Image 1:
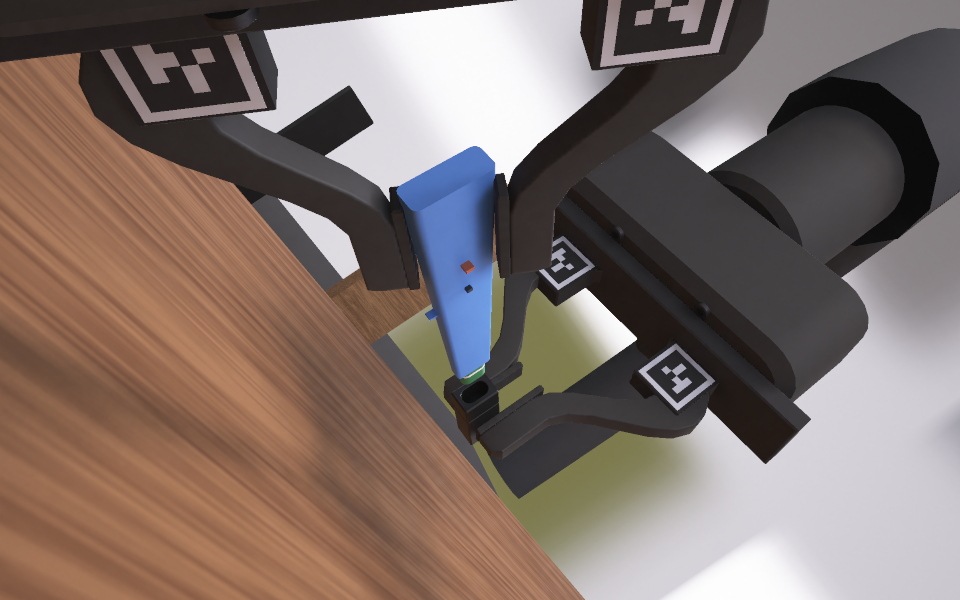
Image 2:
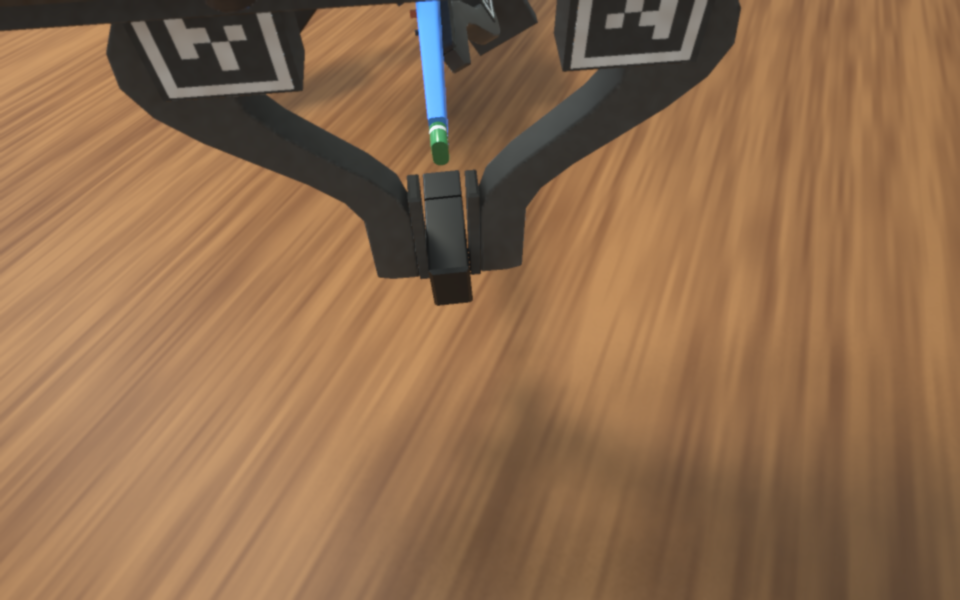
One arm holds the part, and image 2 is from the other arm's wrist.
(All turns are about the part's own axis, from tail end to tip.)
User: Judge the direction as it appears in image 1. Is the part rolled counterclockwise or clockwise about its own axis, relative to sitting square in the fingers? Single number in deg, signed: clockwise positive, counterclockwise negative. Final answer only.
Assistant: -28
